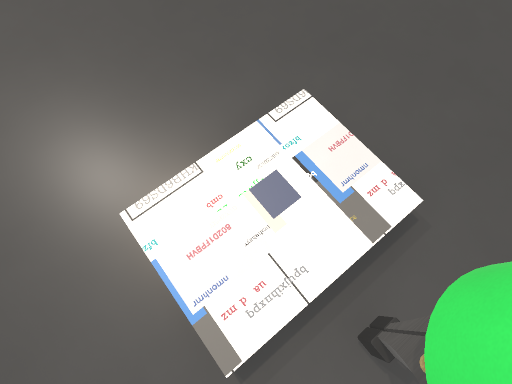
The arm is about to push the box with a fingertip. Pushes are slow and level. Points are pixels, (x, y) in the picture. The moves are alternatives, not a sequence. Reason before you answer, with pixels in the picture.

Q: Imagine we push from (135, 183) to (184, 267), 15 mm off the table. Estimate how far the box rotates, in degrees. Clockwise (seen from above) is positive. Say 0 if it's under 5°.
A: Center of mass: (271, 212)
Looking along the push, its line passes 65 mm right of the center of mass.
Pushing on the right turns it counterclockwise.
Answer: -27

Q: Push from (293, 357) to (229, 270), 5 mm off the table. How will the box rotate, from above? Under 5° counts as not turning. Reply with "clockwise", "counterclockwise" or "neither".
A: Center of mass: (271, 212)
Looking along the push, its line passes 45 mm left of the center of mass.
Pushing on the left turns it clockwise.
Answer: clockwise

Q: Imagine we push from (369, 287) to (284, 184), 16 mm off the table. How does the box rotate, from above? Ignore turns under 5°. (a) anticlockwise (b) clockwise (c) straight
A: Center of mass: (271, 212)
Looking along the push, its line passes 18 mm right of the center of mass.
Pushing on the right turns it counterclockwise.
Answer: a

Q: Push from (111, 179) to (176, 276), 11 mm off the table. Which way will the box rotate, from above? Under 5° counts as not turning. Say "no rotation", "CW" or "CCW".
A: Center of mass: (271, 212)
Looking along the push, its line passes 71 mm right of the center of mass.
Pushing on the right turns it counterclockwise.
Answer: CCW

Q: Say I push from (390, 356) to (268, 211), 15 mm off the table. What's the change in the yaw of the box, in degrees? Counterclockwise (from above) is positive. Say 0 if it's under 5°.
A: Center of mass: (271, 212)
Looking along the push, its line passes 2 mm left of the center of mass.
That leaves almost no lever to turn it.
Answer: 0

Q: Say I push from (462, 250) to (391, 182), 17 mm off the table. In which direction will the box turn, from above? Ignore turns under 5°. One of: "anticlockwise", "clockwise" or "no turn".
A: Center of mass: (271, 212)
Looking along the push, its line passes 74 mm right of the center of mass.
Pushing on the right turns it counterclockwise.
Answer: anticlockwise

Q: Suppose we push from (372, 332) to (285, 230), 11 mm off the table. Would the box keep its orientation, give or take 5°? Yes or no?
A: Center of mass: (271, 212)
Looking along the push, its line passes 1 mm left of the center of mass.
That leaves almost no lever to turn it.
Answer: Yes

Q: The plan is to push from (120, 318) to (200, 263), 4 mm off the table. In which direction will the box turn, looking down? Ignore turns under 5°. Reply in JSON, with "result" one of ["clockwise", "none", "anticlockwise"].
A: Center of mass: (271, 212)
The line of the push goes through the center of mass.
That leaves almost no lever to turn it.
Answer: {"result": "none"}
